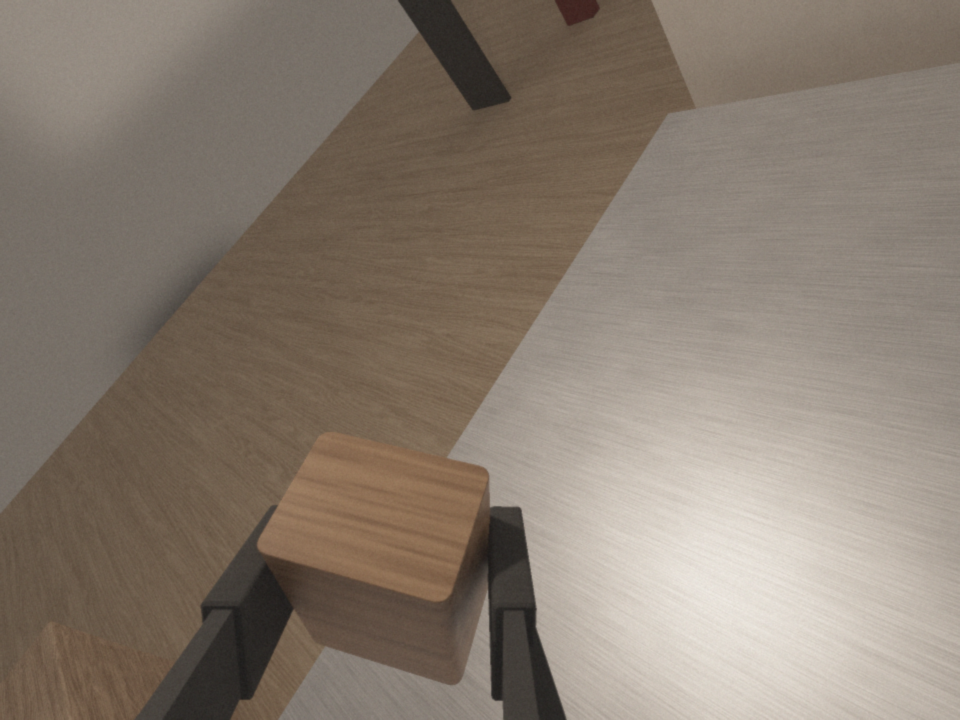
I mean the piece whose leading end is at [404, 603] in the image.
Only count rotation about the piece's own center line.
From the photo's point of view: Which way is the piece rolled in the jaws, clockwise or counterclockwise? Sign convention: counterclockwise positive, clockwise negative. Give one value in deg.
-16

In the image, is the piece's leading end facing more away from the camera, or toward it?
away
